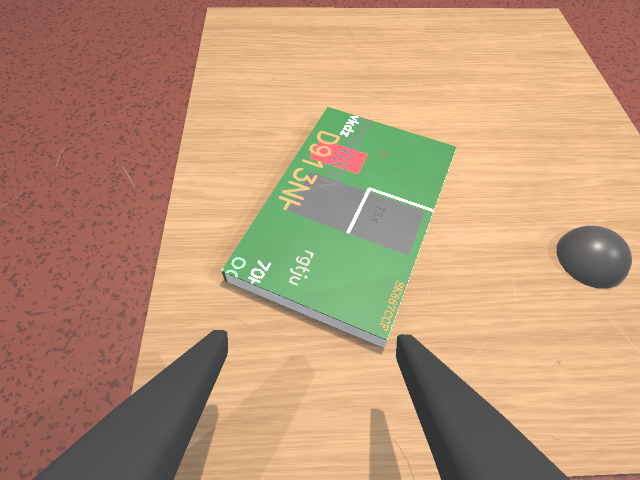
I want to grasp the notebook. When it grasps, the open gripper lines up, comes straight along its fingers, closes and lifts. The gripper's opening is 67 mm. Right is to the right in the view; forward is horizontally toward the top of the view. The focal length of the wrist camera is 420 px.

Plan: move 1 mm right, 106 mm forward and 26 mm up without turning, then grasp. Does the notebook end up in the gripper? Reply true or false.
false

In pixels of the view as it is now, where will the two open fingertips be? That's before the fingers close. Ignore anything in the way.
(247, 111) and (386, 115)

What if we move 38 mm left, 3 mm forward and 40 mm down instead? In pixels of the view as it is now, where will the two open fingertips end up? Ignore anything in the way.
(162, 363) and (302, 367)

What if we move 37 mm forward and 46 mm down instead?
(249, 304) and (374, 307)

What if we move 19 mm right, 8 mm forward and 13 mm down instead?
(278, 335) and (432, 339)

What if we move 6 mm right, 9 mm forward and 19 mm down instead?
(251, 337) and (400, 340)
